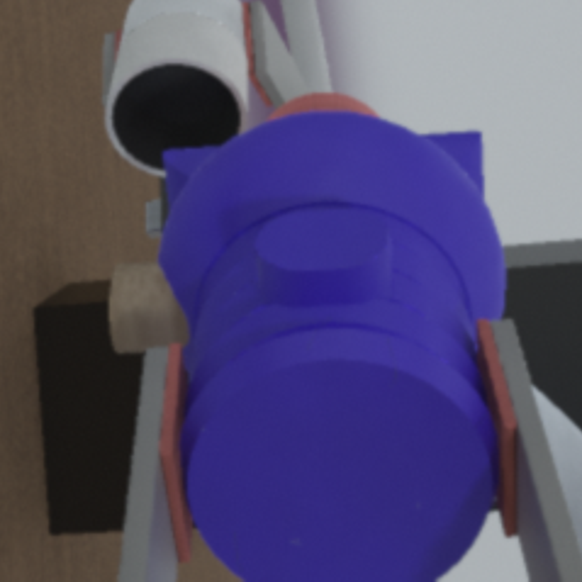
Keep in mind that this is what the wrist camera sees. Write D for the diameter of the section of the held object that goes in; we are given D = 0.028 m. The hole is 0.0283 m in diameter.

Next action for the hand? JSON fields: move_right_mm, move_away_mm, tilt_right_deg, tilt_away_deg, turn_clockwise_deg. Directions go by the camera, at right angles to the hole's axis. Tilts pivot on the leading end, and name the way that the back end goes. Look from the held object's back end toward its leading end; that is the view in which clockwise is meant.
{"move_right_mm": -31.5, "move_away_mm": 2.5, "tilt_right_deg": 3, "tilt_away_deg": 7, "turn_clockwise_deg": 0}
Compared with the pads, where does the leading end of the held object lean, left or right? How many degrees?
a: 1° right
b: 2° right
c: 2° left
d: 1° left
b
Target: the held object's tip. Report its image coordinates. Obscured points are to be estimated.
(324, 146)
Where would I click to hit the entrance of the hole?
(176, 119)
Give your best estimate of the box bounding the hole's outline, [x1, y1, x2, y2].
[111, 63, 241, 172]
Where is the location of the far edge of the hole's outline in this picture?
(177, 172)
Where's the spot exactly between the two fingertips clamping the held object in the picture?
(332, 383)
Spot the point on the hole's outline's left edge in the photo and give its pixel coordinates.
(111, 119)
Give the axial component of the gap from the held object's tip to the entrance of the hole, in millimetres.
13 mm
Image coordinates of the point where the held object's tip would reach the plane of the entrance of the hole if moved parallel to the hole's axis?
(320, 109)
